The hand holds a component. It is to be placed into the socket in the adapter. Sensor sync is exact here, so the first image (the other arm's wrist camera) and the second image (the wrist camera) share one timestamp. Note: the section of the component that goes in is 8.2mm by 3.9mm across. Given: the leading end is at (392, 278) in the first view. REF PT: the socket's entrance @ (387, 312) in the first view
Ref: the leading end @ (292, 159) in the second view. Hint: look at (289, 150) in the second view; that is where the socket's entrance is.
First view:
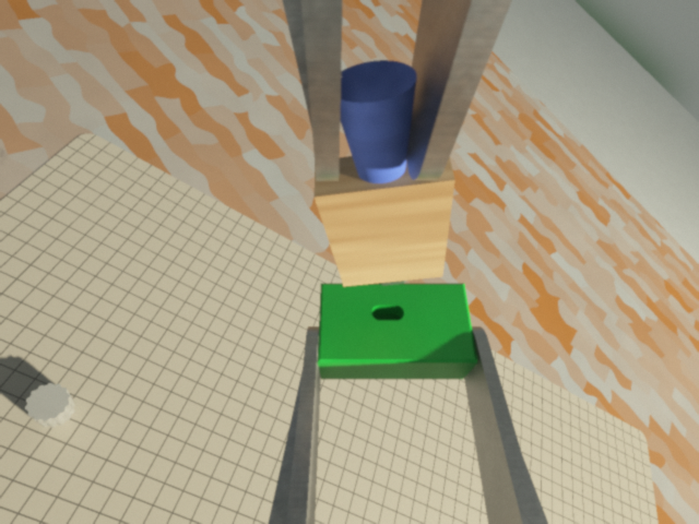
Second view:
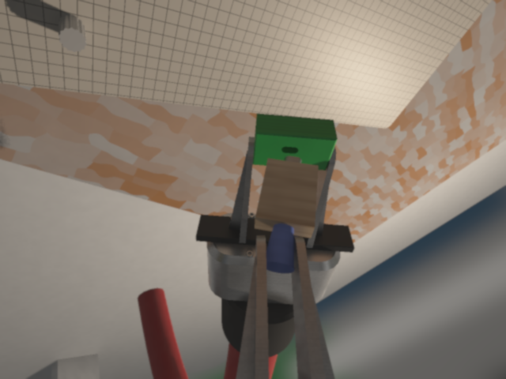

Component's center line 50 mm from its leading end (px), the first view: (376, 120)
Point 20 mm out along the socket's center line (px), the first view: (394, 277)
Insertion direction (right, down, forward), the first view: [0.00, 0.51, 0.86]
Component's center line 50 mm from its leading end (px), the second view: (280, 251)
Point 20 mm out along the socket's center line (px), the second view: (291, 179)
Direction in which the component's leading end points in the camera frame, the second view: [0.18, -0.76, 0.63]
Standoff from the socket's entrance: 11 mm
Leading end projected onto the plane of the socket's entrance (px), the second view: (292, 143)
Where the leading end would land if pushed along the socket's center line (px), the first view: (388, 297)
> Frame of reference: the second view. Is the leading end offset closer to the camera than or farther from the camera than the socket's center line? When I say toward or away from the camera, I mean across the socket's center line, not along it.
Closer
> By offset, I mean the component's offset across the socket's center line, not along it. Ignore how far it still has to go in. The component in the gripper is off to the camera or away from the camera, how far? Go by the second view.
To the camera, 4 mm.
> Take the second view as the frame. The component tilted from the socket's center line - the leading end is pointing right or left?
Right
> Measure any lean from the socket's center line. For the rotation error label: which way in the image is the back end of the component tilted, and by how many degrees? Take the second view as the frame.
Left, 8°
